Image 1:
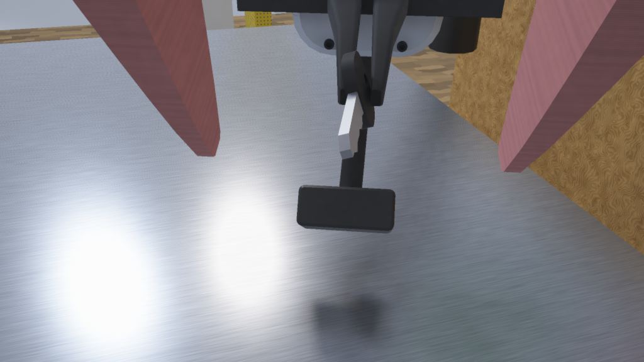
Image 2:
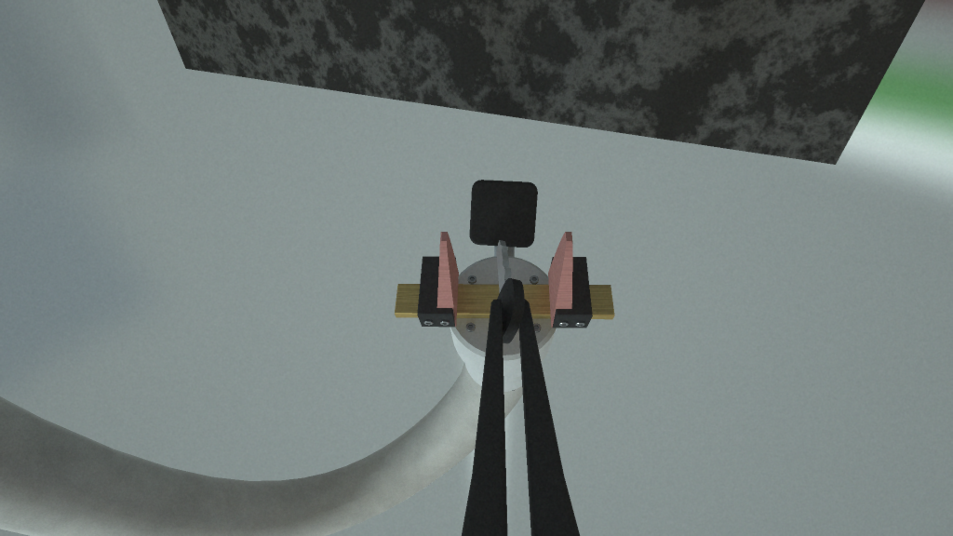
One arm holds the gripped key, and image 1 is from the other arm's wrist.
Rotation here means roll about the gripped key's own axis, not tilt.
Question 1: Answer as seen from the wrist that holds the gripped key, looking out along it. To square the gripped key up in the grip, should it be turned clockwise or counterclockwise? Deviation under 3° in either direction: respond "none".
Counterclockwise
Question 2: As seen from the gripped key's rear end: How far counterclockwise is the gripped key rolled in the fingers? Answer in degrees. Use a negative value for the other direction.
-18.4
